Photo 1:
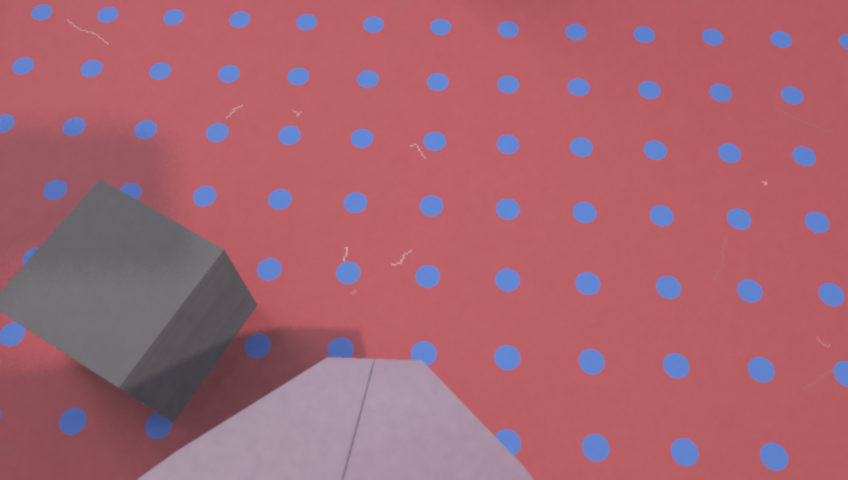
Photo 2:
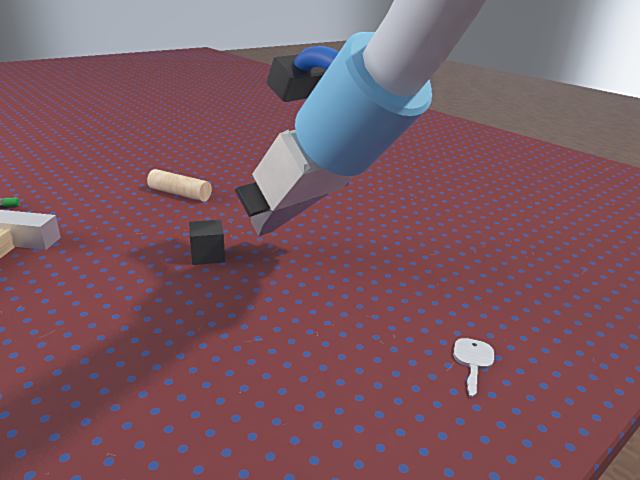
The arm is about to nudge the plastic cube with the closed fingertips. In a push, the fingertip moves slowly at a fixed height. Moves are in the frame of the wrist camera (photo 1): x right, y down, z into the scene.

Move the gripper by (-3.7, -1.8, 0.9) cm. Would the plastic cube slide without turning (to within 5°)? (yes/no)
no

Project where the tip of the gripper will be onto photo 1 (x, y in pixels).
(174, 286)

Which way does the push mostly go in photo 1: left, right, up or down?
left

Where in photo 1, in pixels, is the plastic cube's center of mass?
(137, 304)

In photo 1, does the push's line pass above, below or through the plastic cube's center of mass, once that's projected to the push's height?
Above it
